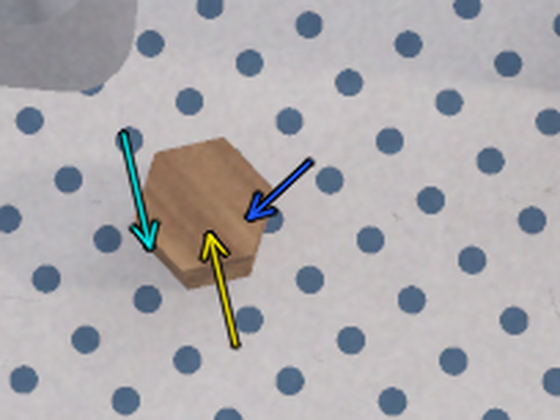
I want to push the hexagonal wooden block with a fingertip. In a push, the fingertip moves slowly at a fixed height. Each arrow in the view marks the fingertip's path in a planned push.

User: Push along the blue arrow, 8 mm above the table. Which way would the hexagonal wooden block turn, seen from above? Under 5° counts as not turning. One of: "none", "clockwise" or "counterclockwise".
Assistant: clockwise
